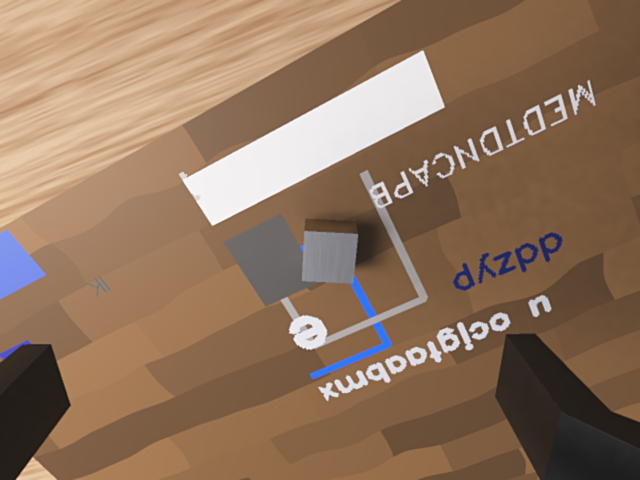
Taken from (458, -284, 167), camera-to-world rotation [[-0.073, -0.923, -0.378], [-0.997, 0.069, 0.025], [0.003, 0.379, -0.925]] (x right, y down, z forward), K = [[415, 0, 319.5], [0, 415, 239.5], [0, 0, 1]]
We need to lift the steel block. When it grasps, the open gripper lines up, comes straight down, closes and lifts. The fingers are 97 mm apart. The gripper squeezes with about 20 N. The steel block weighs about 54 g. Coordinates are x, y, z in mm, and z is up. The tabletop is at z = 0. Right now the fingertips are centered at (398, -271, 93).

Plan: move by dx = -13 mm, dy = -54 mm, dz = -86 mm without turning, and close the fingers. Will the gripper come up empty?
Yes
